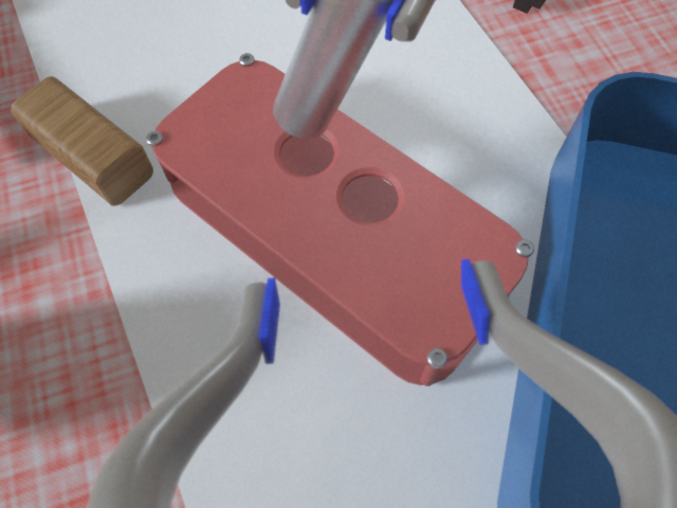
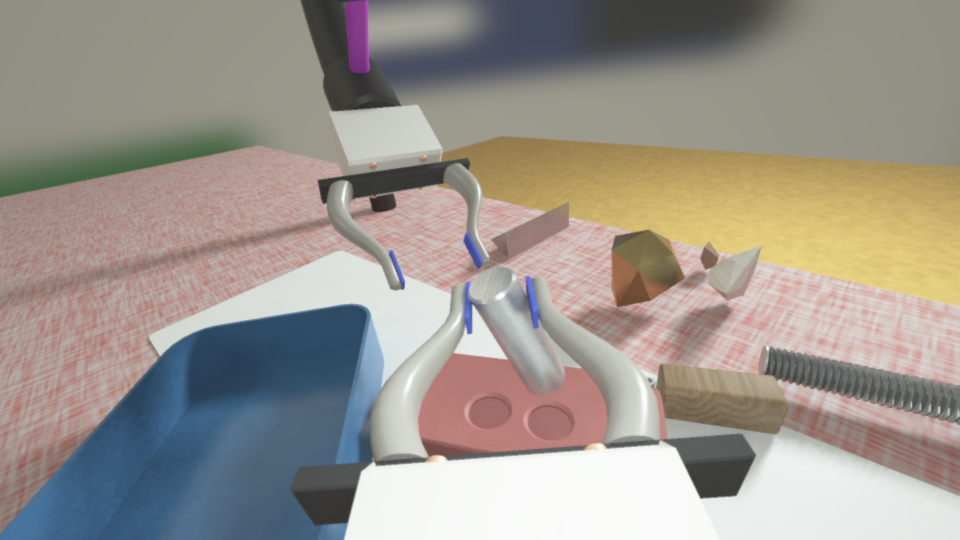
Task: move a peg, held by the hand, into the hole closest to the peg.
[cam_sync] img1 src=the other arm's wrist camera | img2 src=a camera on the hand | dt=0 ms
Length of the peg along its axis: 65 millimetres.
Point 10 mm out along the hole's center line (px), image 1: (304, 135)
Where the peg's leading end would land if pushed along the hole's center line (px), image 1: (305, 157)
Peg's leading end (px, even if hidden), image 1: (300, 115)
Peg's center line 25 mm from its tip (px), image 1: (322, 69)
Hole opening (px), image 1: (306, 150)

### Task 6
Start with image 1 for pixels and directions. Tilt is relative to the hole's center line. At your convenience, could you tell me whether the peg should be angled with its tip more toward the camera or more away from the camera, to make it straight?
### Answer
Toward

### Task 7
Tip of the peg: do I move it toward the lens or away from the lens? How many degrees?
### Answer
Toward the lens, 3°
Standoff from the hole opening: 25 mm

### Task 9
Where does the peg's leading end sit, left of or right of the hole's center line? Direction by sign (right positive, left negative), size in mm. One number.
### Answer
-1

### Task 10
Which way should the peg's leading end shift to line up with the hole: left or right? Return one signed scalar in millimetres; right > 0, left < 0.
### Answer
1
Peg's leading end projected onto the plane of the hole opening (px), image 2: (546, 414)
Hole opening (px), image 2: (548, 419)
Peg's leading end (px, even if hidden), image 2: (544, 378)

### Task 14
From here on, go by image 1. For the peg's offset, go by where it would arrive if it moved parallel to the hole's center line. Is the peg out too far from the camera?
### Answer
No

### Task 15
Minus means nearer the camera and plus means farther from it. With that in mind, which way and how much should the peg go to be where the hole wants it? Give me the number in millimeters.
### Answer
+3 mm

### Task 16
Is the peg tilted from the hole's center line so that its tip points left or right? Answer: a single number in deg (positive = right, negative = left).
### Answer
-20
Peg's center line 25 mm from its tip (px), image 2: (526, 346)
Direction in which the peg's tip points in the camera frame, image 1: [-0.33, 0.40, 0.85]
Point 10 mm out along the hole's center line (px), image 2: (548, 406)

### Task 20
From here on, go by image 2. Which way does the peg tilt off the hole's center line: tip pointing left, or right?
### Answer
Right
